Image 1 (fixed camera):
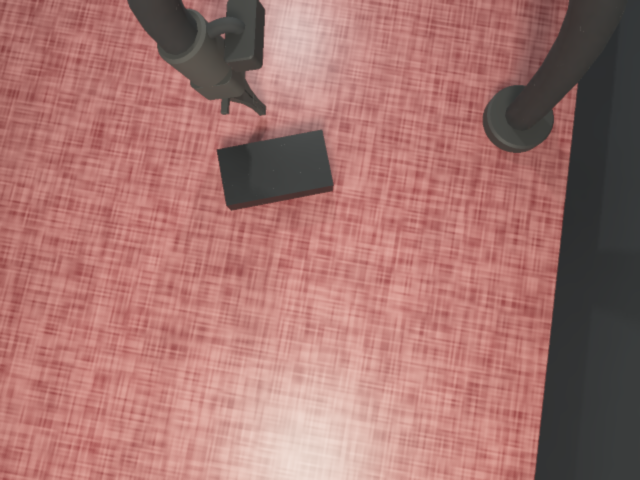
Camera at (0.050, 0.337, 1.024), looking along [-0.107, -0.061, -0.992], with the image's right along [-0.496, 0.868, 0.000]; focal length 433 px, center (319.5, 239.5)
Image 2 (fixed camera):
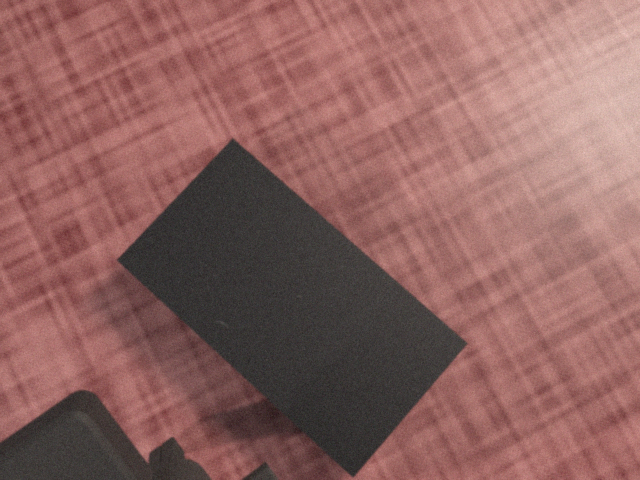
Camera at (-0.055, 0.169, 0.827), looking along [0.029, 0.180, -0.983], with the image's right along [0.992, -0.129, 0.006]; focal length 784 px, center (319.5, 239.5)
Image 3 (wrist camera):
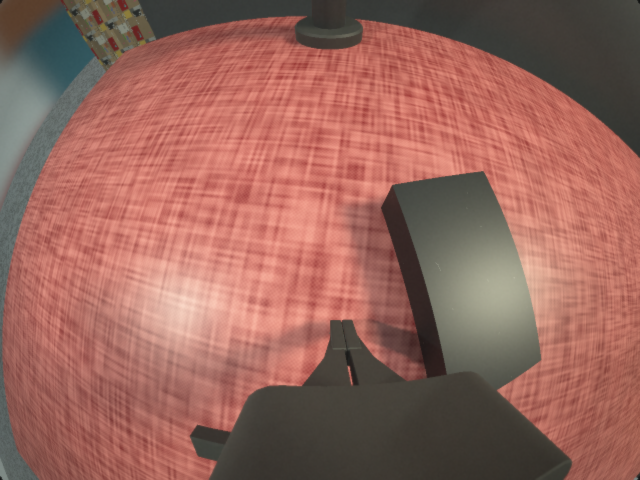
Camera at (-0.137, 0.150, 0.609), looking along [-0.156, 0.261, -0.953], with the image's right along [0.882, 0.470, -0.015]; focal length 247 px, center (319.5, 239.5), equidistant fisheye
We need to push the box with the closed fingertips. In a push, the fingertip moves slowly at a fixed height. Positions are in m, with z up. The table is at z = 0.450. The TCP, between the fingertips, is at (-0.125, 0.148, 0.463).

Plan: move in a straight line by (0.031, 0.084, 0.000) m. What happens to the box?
It slides, and turns clockwise by about 25° (seen from above).

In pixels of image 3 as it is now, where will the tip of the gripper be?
(437, 230)
